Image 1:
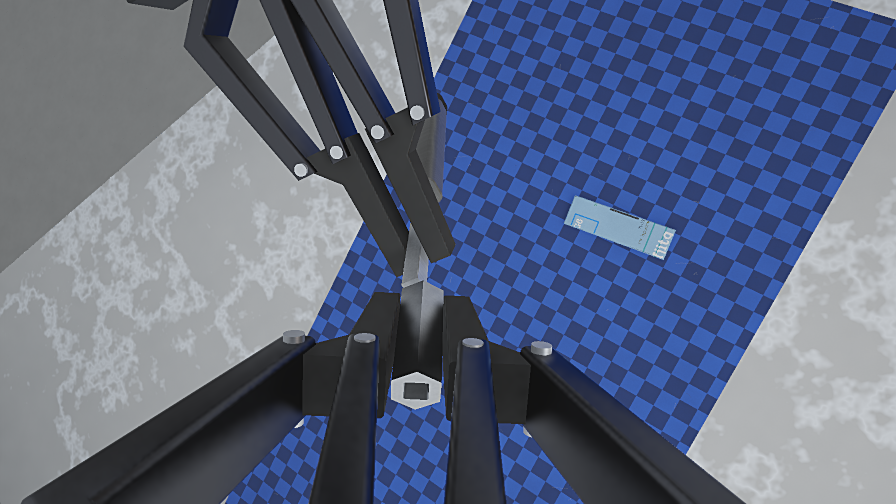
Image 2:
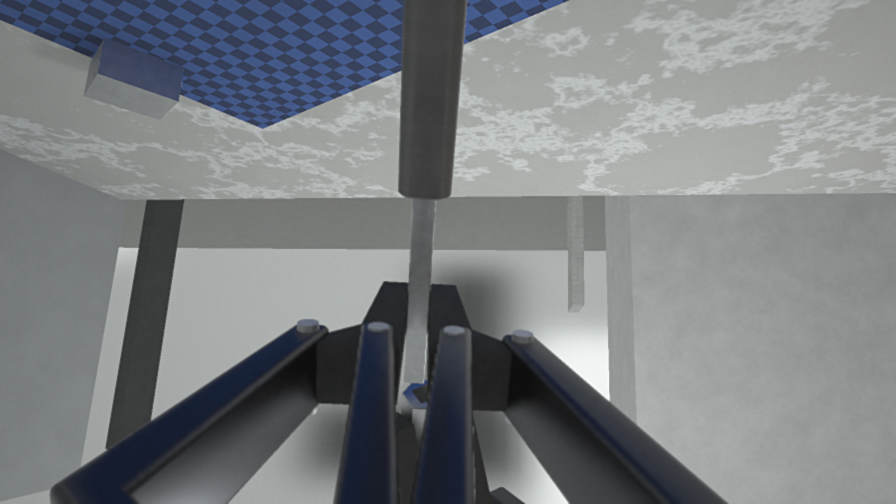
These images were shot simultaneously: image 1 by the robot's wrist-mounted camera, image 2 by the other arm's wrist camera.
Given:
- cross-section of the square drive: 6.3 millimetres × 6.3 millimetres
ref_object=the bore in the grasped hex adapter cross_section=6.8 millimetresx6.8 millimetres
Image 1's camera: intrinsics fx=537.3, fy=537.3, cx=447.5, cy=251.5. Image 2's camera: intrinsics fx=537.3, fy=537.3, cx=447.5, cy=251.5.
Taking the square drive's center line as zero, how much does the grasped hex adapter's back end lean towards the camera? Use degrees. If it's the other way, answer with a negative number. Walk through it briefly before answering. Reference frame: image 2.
Leading end at (424, 393)
10 mm back along its center line: (423, 414)
If it were straight, that would be at (423, 415)
The difference has a component of 0.5 px farther from the camera
At about 2.25 px/mm, that's 0.5 / 2.25 = 0.2 mm
Its back end leans asin(0.2 / 10) = 1° that way, so its leading end points closer to the camera
=> -1
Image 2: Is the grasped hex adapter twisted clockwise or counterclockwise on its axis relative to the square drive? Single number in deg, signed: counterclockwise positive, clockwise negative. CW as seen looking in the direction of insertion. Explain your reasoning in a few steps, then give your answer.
Across its leading end, its midline runs from (407, 400) to (442, 386)
Matched to the square drive, that would run from (404, 392) to (444, 394)
So it's rolled about 31° clockwise
=> -31
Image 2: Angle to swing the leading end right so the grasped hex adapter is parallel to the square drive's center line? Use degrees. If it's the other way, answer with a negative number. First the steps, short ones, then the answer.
Leading end at (424, 393)
10 mm back along its center line: (423, 414)
If it were straight, that would be at (423, 415)
The difference has a component of 0.0 px right
At about 2.97 px/mm, that's 0.0 / 2.97 = 0.0 mm
Its back end leans asin(0.0 / 10) = 0° that way
=> 0
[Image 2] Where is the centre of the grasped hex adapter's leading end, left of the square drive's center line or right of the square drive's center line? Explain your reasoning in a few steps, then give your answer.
Leading end at (424, 393), square drive at (414, 376)
Gap along the axis ≈ 7.3 mm
Pushed straight on, it lands at (426, 376)
Its miss has a component of 11.7 px right
Scale that way ≈ 3.12 px/mm
Offset = 11.7 / 3.12 = 3.7 mm
=> right
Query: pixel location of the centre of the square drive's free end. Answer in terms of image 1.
(413, 287)
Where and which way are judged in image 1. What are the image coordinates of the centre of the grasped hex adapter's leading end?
(422, 297)
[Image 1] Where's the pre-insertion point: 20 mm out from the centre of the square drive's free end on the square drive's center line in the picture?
(409, 329)
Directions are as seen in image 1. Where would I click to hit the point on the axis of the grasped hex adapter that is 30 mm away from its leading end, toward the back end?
(417, 369)
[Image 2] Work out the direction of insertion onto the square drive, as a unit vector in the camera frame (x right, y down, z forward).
[0.07, -0.87, -0.49]
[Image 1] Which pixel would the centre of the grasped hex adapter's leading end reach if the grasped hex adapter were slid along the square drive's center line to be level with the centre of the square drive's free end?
(423, 283)
